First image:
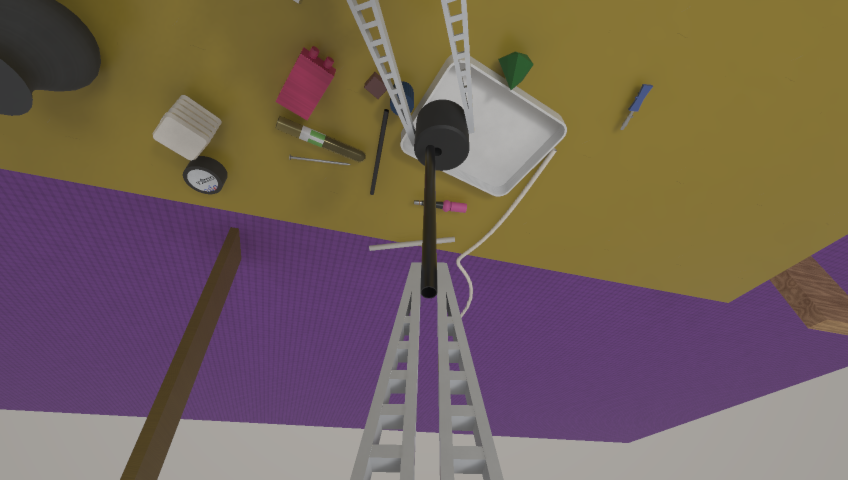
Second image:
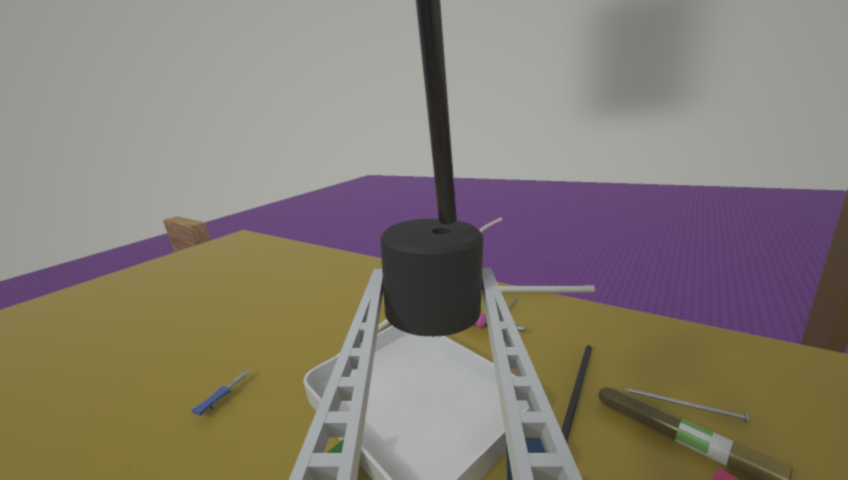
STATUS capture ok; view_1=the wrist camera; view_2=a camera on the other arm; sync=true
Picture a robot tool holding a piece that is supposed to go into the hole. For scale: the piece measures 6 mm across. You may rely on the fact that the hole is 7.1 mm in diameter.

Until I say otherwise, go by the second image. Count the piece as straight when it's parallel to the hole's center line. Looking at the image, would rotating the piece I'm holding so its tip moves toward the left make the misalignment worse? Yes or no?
No

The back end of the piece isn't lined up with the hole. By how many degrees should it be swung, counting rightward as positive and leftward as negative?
+5°

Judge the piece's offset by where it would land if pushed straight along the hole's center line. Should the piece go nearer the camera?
No

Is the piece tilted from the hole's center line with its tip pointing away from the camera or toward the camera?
Away

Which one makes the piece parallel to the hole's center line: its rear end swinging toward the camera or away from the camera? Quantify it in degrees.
14° away

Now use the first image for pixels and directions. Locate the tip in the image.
(430, 149)

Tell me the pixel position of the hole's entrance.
(436, 151)

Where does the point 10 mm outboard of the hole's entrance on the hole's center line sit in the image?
(436, 161)

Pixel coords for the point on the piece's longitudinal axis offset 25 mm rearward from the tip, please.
(430, 166)

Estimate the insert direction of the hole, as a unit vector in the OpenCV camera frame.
[0.04, -0.77, 0.63]

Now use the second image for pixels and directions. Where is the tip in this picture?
(447, 219)

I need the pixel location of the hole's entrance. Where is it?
(441, 231)

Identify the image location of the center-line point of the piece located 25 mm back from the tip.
(441, 146)

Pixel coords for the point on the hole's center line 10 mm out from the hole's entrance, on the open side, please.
(441, 203)

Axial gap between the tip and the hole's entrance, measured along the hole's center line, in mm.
6.3 mm

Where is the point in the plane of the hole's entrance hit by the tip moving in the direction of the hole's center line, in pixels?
(447, 238)

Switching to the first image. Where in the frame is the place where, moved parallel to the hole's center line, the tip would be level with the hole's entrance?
(430, 143)
